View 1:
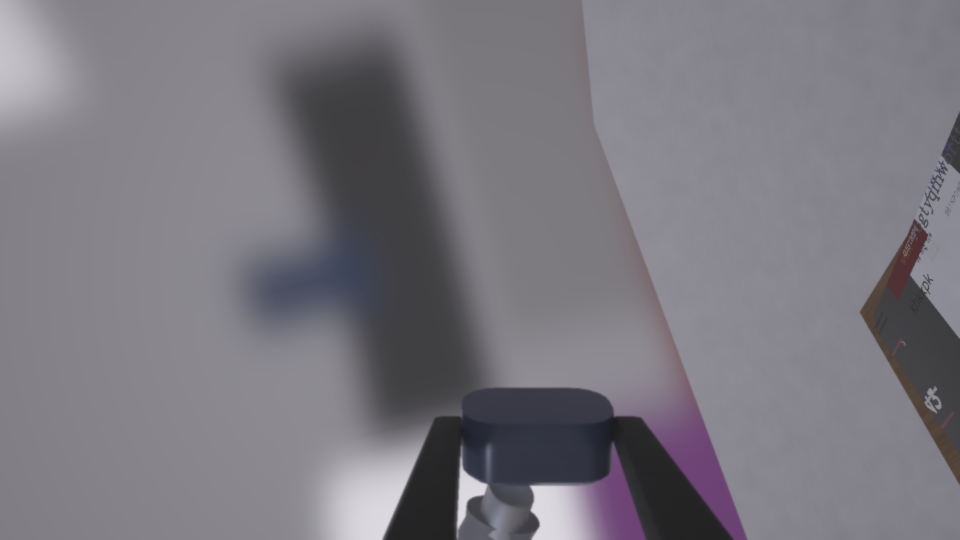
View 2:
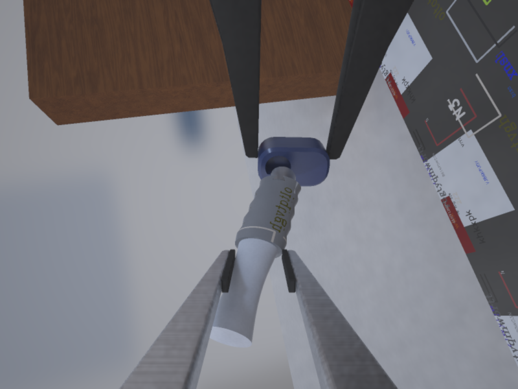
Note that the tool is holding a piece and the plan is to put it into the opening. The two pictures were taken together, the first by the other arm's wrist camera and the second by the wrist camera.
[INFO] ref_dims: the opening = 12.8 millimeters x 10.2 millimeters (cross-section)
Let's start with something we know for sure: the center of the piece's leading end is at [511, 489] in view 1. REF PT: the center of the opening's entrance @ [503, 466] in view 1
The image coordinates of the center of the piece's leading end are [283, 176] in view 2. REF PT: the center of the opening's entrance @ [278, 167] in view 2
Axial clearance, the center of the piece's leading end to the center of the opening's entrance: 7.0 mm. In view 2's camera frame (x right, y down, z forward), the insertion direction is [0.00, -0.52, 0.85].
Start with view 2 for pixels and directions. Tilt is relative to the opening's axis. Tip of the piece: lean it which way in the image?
Left

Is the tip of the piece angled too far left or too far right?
Too far right

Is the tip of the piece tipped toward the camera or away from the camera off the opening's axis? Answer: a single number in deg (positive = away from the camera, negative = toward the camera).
-5

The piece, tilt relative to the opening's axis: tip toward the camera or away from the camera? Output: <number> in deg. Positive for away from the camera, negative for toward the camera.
-5

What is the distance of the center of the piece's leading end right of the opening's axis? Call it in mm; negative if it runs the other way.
2.0

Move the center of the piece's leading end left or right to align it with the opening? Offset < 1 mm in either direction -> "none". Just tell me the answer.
Left

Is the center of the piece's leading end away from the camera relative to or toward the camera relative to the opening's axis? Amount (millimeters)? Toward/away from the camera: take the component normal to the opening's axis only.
Away, 1.8 mm
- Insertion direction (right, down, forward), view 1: [0.00, -0.98, -0.19]
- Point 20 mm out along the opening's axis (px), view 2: [280, 187]
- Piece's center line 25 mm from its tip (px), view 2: [271, 210]
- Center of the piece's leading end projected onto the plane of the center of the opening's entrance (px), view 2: [282, 170]
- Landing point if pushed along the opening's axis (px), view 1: [512, 463]

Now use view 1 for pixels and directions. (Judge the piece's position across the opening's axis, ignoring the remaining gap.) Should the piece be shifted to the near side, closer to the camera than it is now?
Yes
